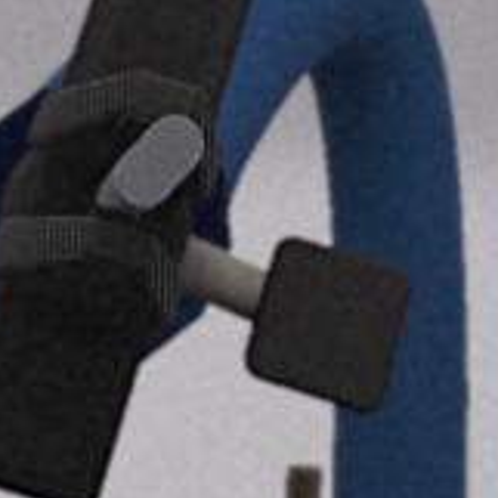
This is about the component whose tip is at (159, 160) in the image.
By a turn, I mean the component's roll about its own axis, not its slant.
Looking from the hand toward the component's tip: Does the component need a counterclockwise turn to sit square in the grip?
no
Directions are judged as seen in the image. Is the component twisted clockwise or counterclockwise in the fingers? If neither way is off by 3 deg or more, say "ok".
clockwise
